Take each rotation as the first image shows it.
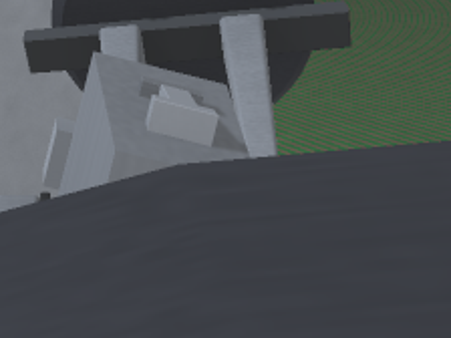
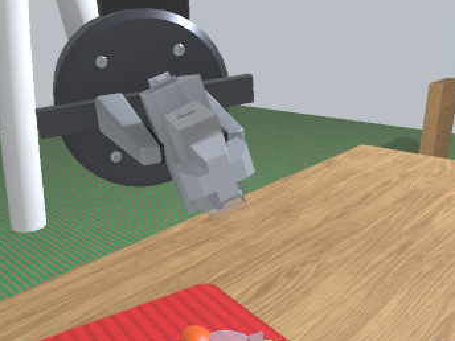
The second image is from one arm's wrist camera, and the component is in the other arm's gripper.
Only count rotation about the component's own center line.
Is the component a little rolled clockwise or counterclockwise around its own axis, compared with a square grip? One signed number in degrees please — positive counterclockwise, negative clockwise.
-14
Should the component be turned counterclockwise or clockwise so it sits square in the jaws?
counterclockwise
